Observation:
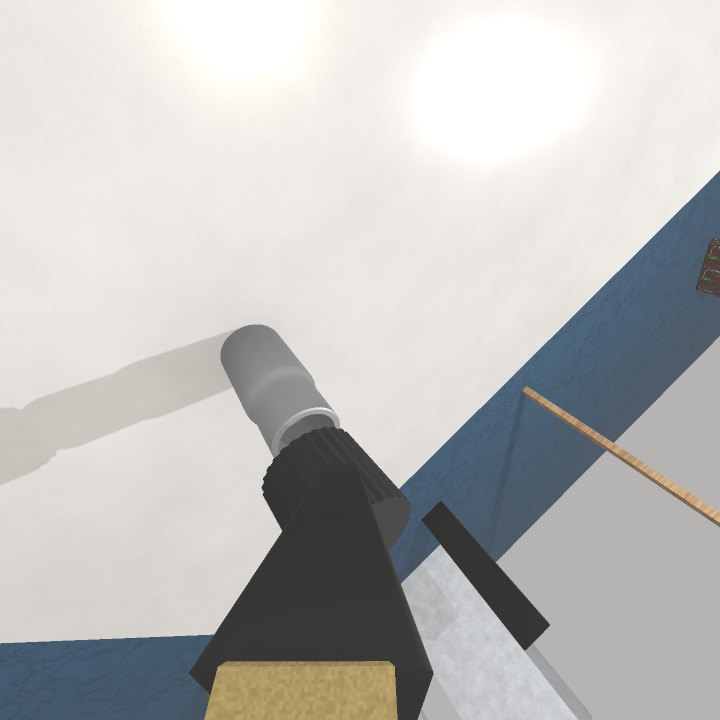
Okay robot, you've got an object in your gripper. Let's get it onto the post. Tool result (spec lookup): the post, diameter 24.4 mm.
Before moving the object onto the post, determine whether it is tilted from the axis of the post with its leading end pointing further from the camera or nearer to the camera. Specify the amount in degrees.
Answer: 1 deg nearer

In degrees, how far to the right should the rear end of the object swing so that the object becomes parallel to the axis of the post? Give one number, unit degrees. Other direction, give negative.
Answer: -4

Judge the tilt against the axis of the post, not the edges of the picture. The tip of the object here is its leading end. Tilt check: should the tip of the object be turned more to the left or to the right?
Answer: right
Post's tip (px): [307, 438]
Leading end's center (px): [310, 468]
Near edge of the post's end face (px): [295, 417]
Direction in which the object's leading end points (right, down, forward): [-0.58, -0.48, 0.66]
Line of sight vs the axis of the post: 50 deg
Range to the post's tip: 12.2 cm
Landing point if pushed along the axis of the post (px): [296, 443]
